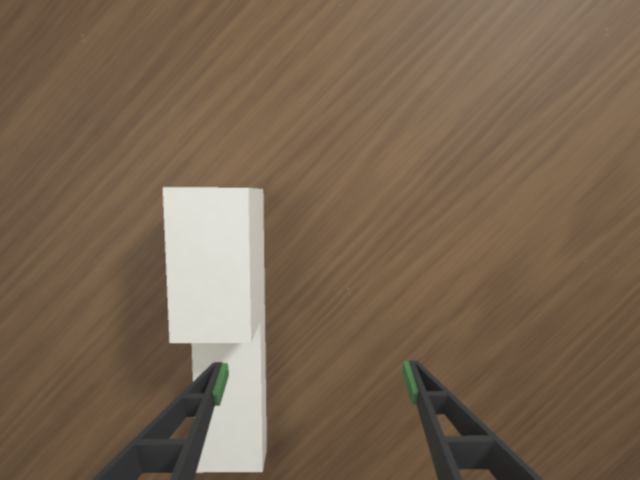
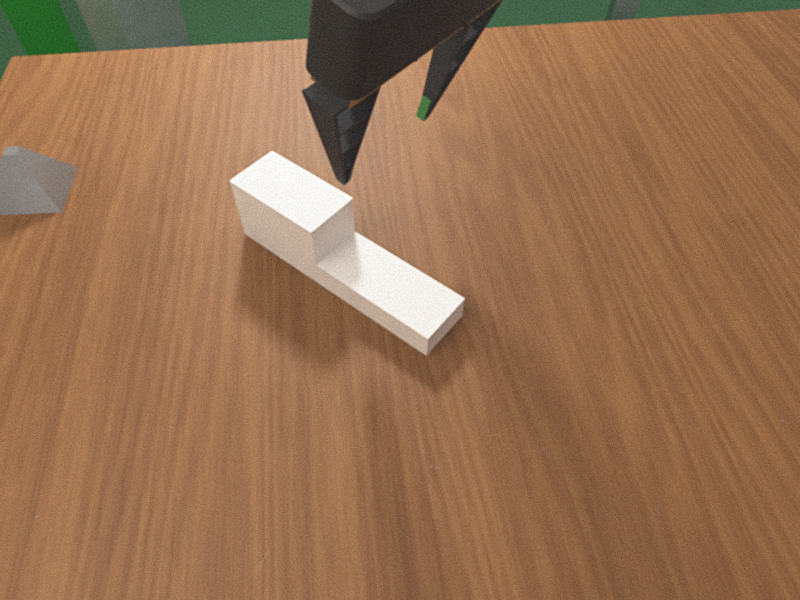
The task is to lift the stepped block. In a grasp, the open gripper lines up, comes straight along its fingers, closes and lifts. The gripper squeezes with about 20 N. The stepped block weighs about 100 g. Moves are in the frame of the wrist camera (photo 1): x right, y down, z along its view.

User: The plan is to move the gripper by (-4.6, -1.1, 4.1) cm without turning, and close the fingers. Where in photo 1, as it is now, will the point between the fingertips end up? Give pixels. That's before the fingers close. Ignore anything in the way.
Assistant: (214, 312)

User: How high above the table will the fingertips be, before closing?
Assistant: 1.7 cm

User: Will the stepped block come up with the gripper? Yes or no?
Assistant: Yes
